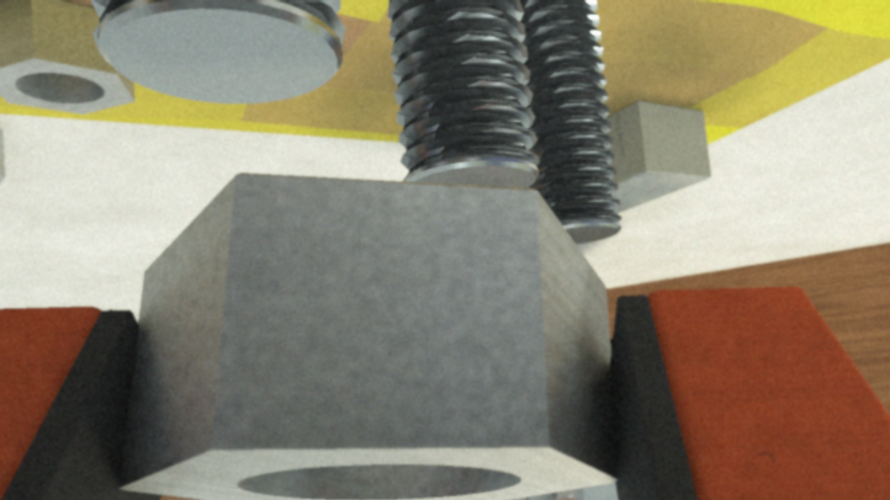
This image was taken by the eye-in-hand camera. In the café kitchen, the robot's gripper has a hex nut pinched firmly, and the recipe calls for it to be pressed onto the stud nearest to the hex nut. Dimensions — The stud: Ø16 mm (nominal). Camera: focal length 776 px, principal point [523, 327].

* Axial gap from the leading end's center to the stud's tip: 15.6 mm
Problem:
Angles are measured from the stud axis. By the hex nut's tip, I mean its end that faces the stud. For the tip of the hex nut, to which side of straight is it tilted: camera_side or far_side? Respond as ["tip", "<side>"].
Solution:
["tip", "far_side"]
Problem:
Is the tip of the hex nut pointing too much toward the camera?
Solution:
No
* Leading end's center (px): [387, 274]
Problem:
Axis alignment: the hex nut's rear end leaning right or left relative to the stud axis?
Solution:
Left
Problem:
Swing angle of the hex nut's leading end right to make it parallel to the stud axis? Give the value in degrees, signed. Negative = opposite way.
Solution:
-7
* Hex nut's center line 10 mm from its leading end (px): [384, 425]
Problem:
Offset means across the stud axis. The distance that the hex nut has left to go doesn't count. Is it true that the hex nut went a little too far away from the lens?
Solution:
No
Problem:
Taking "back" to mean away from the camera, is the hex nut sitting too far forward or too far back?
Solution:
too far forward
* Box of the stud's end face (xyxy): [106, 9, 337, 103]
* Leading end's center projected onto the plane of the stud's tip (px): [367, 45]
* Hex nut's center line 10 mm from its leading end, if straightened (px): [401, 427]
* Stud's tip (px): [227, 62]
